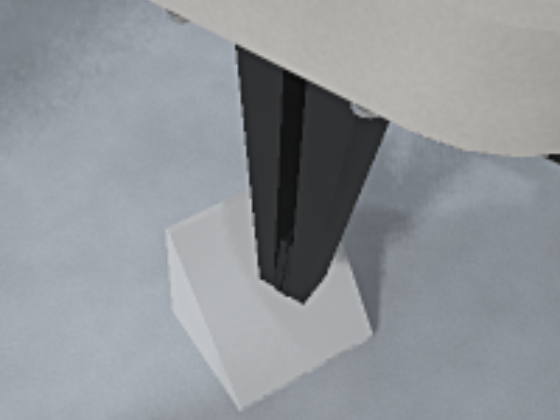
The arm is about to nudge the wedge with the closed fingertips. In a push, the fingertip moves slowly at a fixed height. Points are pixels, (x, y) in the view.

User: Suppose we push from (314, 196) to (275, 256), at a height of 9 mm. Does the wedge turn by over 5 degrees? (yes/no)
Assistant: no
